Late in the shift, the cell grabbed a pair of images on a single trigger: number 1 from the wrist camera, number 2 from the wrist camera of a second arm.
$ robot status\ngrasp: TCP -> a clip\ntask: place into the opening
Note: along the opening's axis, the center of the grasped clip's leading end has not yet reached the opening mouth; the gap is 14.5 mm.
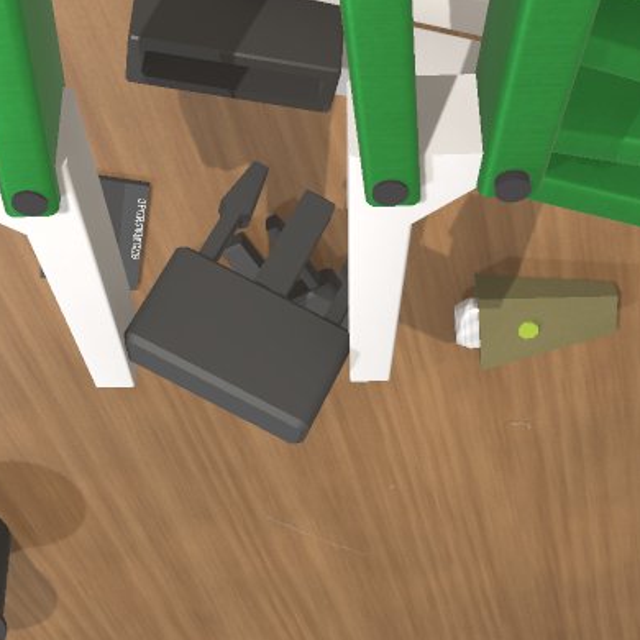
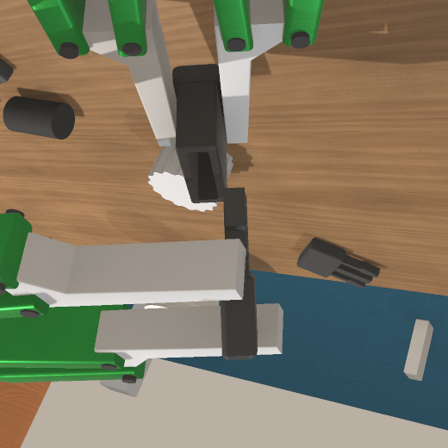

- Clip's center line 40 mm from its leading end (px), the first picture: [212, 391]
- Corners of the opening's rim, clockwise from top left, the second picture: [185, 152], [208, 151], [219, 199], [198, 200]
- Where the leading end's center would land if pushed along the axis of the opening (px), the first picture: [324, 132]
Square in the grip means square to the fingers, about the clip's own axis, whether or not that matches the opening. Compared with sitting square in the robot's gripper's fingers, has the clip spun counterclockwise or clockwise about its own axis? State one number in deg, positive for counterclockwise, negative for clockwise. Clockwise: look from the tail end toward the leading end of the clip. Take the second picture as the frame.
-15
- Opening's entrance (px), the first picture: [231, 77]
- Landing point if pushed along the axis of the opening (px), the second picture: [234, 145]
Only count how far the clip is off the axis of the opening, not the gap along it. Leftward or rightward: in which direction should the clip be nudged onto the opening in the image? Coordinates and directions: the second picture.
Leftward
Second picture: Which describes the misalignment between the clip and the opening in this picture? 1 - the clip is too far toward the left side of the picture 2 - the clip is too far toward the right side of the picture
2
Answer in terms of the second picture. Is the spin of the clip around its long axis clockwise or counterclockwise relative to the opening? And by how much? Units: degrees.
Clockwise, 2°
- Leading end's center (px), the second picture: [235, 192]
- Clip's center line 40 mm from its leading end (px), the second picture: [241, 349]
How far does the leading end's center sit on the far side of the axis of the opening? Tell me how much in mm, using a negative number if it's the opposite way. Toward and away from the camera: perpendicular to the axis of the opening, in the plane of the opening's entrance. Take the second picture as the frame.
-18.2
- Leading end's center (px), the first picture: [319, 203]
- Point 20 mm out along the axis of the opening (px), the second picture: [203, 240]
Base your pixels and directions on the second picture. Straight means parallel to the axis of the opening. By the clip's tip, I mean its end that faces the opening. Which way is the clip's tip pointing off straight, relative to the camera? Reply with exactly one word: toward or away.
toward
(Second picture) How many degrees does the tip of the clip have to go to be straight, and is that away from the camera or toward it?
21°, away from the camera
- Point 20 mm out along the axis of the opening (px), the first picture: [220, 179]
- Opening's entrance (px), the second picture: [203, 177]
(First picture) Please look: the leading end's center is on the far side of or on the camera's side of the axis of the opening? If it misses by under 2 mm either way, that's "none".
Far side
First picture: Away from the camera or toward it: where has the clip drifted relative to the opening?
Away from it
